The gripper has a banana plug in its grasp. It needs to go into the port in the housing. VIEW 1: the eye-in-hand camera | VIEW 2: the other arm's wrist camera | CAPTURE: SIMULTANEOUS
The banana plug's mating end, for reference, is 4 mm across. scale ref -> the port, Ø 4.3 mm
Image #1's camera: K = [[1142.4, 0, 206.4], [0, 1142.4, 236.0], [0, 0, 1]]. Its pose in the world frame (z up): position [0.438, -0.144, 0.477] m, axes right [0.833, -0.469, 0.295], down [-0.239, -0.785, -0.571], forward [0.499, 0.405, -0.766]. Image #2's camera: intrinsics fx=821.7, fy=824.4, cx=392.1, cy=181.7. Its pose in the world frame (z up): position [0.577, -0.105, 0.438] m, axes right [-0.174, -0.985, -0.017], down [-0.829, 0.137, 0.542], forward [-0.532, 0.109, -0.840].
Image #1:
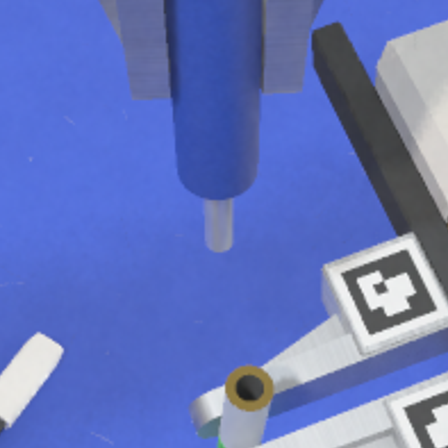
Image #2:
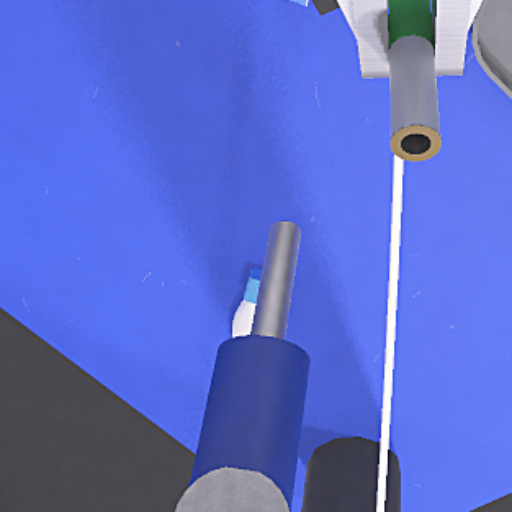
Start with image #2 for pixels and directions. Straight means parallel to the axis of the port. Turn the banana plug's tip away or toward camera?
away
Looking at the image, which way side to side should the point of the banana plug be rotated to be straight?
Left
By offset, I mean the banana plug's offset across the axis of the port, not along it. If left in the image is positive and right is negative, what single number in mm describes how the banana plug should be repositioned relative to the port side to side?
-16.8 mm
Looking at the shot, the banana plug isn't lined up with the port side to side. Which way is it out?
Left
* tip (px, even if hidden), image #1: [219, 242]
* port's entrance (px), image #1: [249, 388]
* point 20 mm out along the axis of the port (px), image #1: [260, 329]
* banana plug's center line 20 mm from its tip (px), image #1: [217, 157]
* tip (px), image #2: [286, 226]
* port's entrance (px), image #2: [415, 143]
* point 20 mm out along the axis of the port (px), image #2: [421, 263]
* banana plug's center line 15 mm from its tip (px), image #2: [268, 333]
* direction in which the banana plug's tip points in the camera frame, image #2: [0.06, -0.78, 0.62]
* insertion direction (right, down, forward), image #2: [-0.02, -0.76, 0.65]
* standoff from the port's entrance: 14.3 mm
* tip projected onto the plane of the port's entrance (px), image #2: [293, 143]
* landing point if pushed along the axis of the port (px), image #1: [214, 288]
